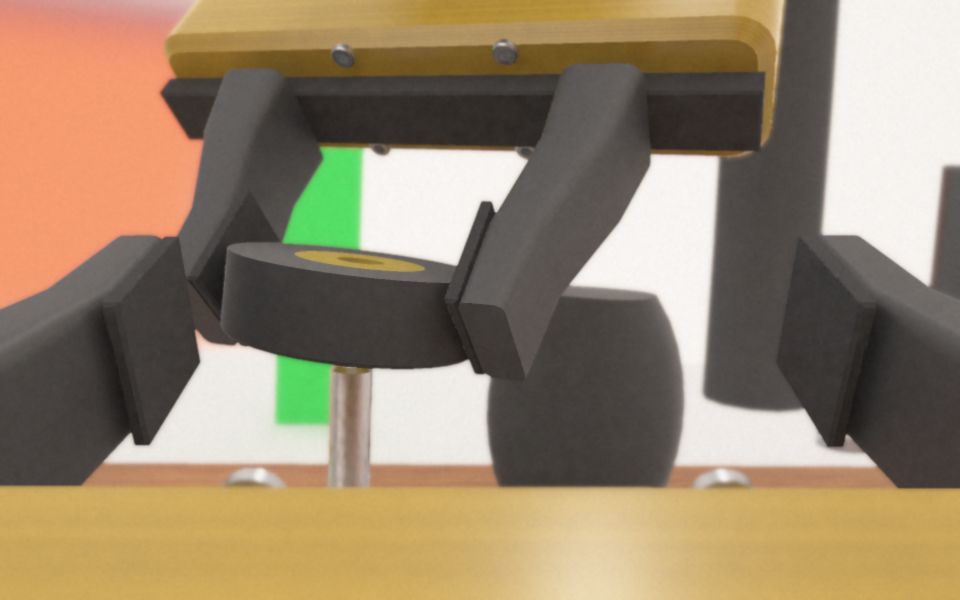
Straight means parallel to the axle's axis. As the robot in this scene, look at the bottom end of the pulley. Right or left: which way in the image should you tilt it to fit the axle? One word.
right
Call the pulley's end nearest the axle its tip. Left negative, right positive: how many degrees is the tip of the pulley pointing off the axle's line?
-4.6°
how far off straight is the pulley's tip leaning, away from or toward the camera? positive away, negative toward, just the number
+2.0°
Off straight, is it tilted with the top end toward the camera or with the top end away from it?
Top toward
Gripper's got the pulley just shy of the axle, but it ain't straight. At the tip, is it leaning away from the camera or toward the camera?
Away
